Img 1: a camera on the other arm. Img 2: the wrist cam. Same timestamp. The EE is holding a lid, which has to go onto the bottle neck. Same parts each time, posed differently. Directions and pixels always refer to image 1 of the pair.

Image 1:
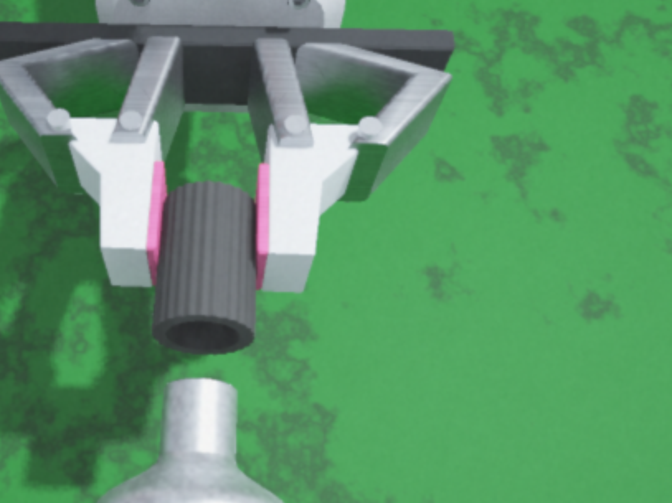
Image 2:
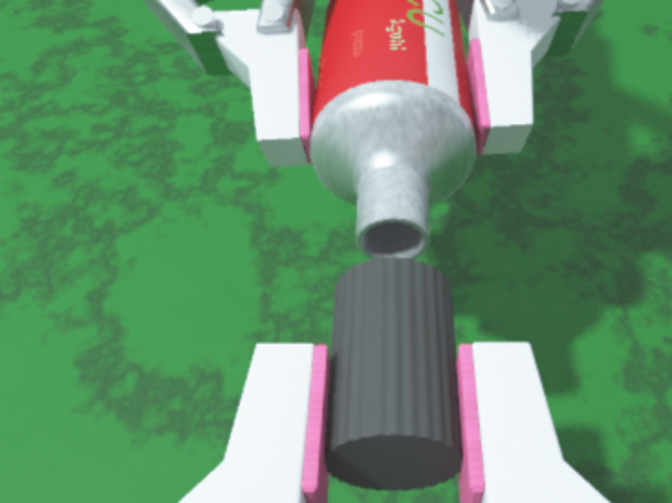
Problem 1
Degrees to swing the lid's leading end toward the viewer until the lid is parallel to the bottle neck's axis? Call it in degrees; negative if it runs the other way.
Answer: 0

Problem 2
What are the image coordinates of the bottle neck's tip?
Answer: (200, 390)

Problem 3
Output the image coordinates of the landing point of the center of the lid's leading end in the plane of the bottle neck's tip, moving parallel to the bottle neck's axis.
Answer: (200, 390)

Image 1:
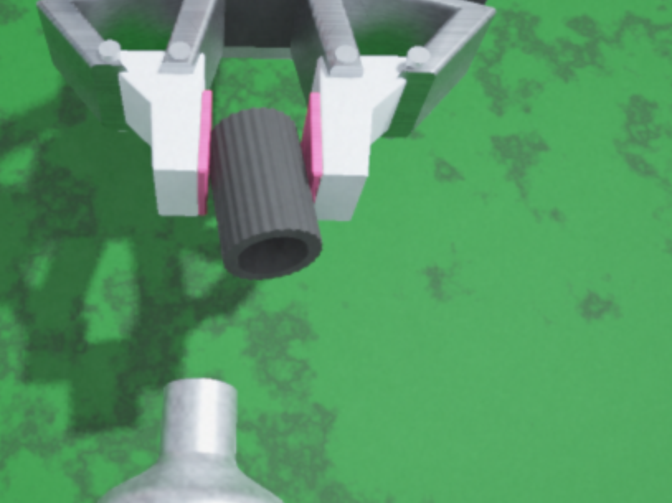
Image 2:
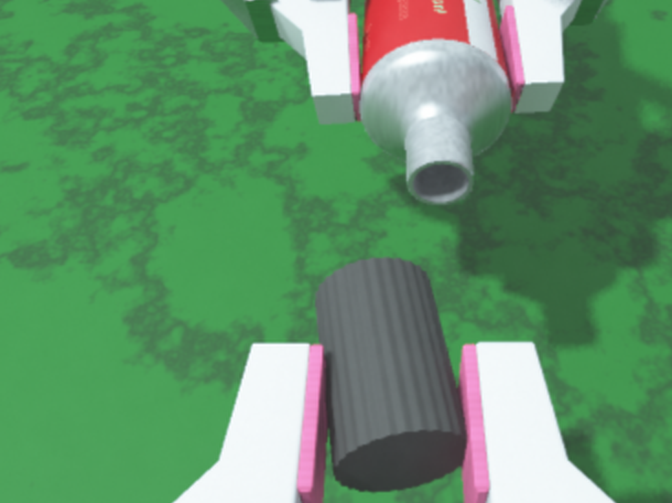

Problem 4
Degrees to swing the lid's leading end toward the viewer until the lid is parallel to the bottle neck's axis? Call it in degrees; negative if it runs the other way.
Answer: 1

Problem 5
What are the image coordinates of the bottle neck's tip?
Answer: (200, 390)

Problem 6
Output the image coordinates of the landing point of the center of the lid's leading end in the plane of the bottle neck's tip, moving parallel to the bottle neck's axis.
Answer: (272, 389)
